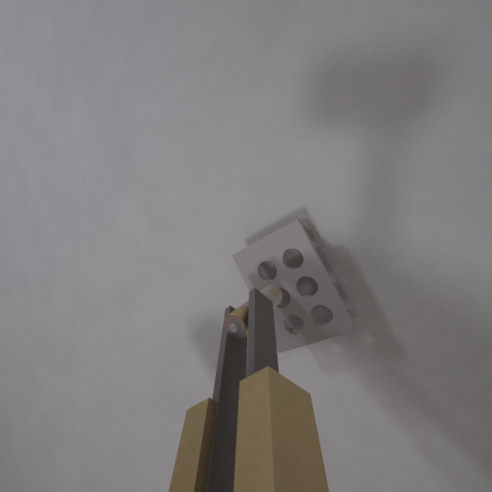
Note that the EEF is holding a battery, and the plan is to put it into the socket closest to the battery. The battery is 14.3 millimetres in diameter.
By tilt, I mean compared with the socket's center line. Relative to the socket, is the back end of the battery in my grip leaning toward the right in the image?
No
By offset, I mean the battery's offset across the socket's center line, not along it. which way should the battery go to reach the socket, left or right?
right
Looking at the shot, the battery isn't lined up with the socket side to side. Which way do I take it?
Right
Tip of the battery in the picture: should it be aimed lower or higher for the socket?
lower
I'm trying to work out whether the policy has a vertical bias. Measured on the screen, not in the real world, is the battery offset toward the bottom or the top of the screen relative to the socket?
Top
